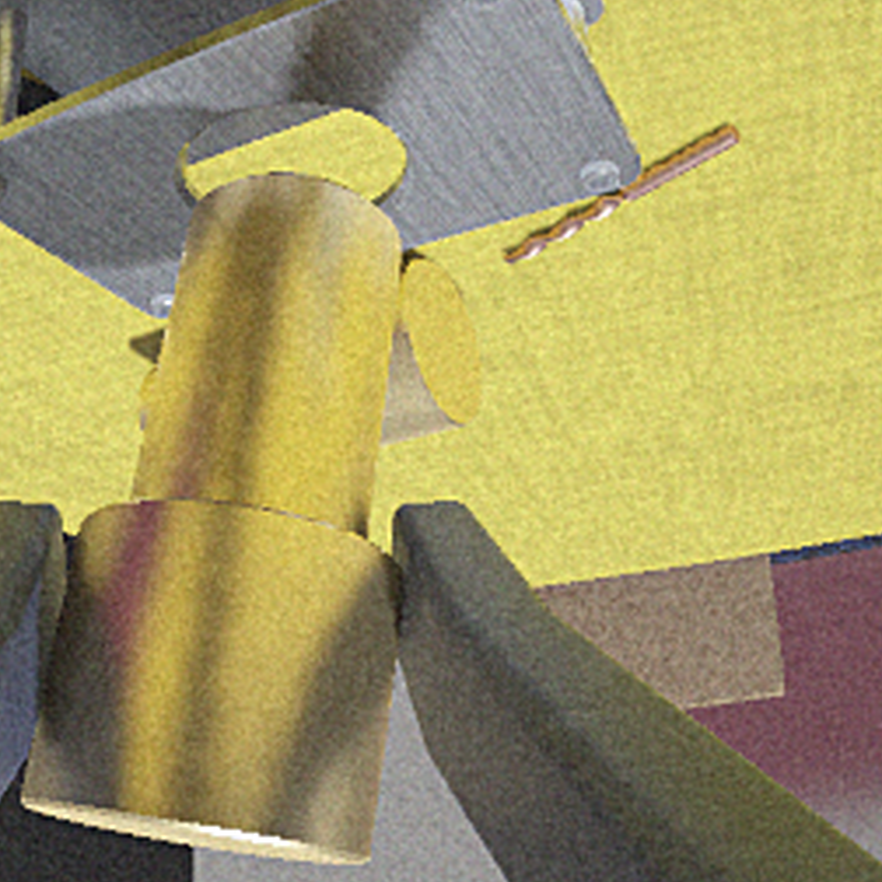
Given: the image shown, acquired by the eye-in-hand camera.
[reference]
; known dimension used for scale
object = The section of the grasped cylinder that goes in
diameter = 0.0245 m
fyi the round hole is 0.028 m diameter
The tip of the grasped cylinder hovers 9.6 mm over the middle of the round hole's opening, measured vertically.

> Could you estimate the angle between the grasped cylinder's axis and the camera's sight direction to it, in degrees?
56
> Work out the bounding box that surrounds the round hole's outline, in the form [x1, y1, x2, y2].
[181, 108, 407, 234]
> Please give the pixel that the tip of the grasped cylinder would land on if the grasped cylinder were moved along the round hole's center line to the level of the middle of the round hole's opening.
[294, 158]
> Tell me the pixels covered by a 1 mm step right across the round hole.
8.1
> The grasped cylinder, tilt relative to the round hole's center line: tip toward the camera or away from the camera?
away
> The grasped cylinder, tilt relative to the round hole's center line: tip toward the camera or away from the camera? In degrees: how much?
3° away
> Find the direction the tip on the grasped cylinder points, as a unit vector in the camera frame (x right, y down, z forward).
[0.16, -0.89, 0.42]
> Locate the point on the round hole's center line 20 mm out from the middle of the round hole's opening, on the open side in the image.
[299, 321]
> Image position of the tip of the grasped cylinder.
[297, 225]
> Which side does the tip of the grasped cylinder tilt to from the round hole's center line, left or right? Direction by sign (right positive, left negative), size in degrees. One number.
9
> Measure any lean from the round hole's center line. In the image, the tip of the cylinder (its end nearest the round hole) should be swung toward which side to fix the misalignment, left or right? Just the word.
left
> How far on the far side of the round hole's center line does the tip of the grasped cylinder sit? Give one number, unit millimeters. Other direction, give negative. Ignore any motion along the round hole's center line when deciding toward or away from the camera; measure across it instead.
-4
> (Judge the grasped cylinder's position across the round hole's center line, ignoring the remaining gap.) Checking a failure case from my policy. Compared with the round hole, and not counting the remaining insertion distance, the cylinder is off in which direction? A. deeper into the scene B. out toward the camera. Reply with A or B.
B
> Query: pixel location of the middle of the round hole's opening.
[294, 177]
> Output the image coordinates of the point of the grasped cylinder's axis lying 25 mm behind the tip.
[265, 420]
